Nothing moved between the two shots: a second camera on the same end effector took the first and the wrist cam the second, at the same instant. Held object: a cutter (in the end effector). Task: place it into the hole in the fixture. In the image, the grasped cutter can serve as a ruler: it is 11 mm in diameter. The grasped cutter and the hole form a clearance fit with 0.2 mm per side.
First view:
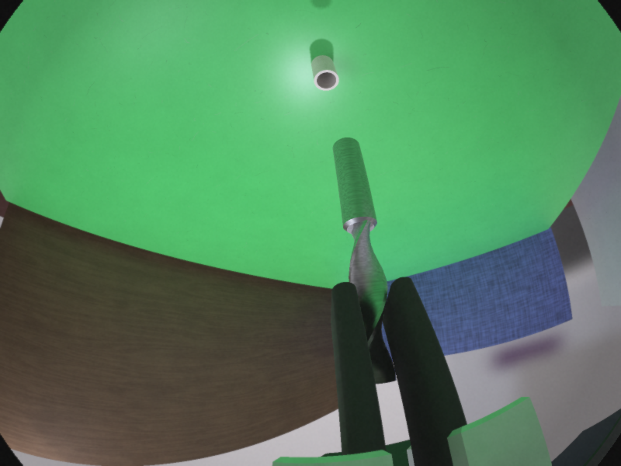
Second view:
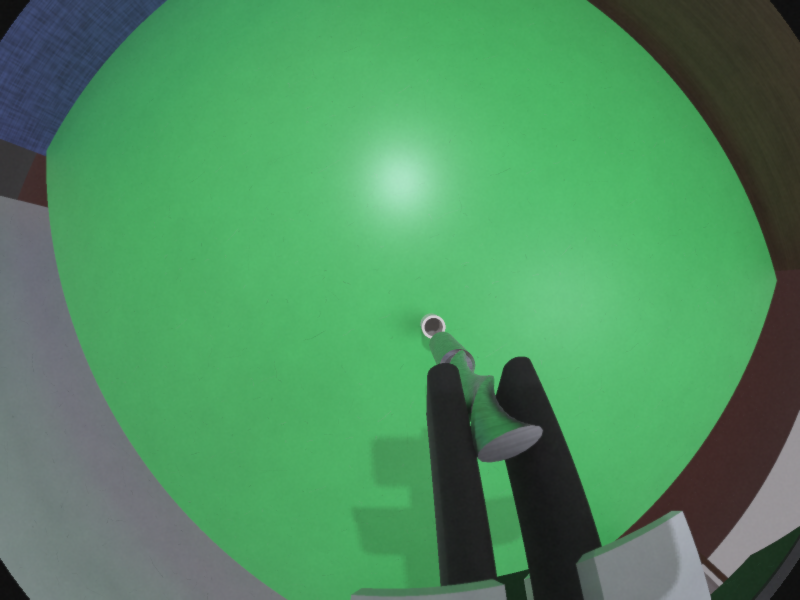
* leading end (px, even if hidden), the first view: [345, 145]
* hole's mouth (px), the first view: [326, 80]
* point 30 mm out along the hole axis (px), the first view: [333, 108]
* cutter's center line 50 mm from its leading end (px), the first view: [365, 265]
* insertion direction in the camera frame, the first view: [-0.06, -0.91, 0.41]
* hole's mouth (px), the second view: [433, 327]
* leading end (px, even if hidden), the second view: [441, 344]
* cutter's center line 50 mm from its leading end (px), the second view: [466, 380]
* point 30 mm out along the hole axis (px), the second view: [438, 332]
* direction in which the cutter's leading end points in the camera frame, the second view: [0.01, -0.04, 1.00]
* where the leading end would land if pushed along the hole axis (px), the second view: [431, 329]
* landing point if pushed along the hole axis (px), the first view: [328, 78]
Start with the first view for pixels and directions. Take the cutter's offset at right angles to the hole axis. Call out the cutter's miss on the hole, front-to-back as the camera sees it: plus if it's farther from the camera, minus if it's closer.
-1.3 mm
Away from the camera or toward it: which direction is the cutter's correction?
Away from the camera.
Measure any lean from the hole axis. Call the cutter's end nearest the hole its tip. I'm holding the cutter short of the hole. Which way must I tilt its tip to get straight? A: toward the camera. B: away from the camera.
A
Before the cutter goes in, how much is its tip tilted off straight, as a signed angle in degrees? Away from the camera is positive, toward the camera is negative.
+2°
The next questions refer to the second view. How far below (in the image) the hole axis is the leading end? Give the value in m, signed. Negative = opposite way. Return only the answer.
0.0017
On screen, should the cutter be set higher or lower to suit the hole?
higher
